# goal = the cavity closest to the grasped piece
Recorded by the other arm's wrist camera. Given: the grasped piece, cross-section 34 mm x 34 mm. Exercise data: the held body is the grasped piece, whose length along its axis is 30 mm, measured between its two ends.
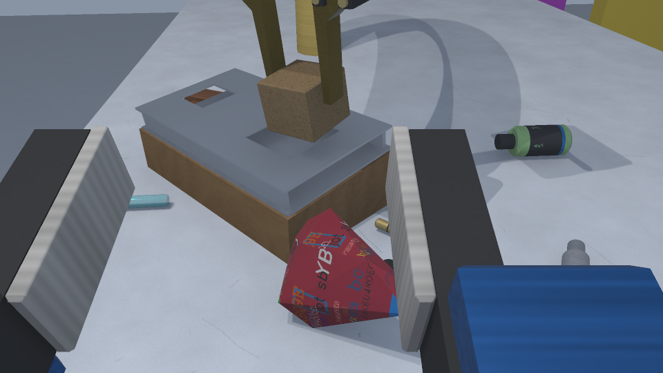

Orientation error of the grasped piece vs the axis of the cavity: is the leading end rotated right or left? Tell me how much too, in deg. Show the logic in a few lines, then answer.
Leading end at (309, 123)
30 mm back along its center line: (300, 74)
If it were straight, that would be at (304, 74)
The difference has a component of 3.6 px left
At about 1.85 px/mm, that's 3.6 / 1.85 = 1.9 mm
Its back end leans asin(1.9 / 30) = 4° that way, so its leading end points right
Answer: 4° right

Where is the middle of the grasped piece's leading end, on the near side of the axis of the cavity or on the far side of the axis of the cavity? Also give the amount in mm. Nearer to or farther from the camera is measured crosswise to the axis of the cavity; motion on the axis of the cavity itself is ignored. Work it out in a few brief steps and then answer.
Leading end at (309, 123), cavity at (292, 132)
Gap along the axis ≈ 12.8 mm
Pushed straight in, it lands at (311, 142)
Its miss has a component of 12.1 px to the near side
Scale that way ≈ 0.82 px/mm
Offset = 12.1 / 0.82 = 14.8 mm
Answer: 14.8 mm to the near side

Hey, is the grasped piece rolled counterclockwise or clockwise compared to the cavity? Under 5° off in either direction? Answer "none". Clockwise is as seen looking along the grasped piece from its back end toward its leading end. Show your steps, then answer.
Across its leading end, its midline runs from (288, 118) to (331, 128)
Matched to the cavity, that would run from (291, 116) to (329, 130)
So it's rolled about 7° counterclockwise
Answer: counterclockwise
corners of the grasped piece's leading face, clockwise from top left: (270, 130), (305, 106), (348, 116), (314, 142)
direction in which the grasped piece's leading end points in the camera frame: [0.13, 0.81, 0.58]
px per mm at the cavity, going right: 1.6
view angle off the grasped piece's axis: 63°
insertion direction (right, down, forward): [0.07, 0.81, 0.58]
